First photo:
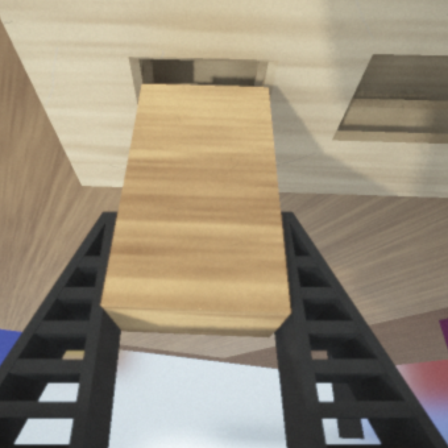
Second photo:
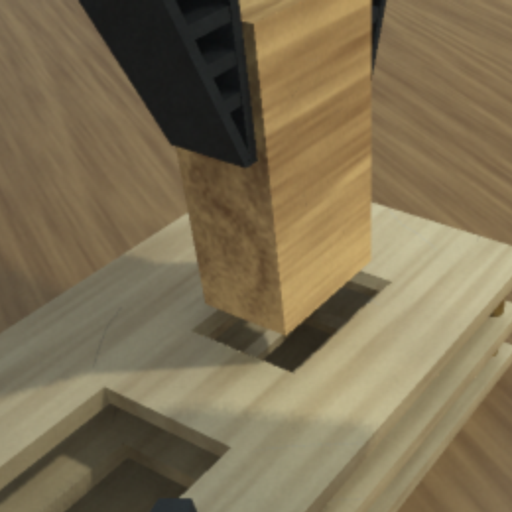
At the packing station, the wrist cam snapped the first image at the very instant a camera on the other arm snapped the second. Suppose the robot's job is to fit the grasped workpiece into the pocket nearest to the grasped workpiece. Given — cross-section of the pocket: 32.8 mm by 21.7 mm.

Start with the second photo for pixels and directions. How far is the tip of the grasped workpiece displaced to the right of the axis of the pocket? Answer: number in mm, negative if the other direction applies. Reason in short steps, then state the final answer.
Tip at (291, 281), pocket at (295, 305)
Gap along the axis ≈ 6.2 mm
Pushed straight in, it lands at (293, 306)
Its miss has a component of 1.8 px to the left
Scale that way ≈ 4.76 px/mm
Offset = 1.8 / 4.76 = 0.4 mm
So: -0.4
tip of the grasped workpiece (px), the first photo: (204, 115)
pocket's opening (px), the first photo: (202, 98)
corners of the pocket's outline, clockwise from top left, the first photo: (137, 63), (269, 66), (256, 128), (147, 125)
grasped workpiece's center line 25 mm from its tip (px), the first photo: (200, 194)
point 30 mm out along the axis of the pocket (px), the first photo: (198, 189)
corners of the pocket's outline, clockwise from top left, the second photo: (204, 328), (298, 254), (379, 283), (291, 365)
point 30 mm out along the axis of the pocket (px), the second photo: (283, 168)
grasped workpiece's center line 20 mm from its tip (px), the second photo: (282, 188)
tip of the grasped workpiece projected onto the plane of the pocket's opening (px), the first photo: (204, 99)
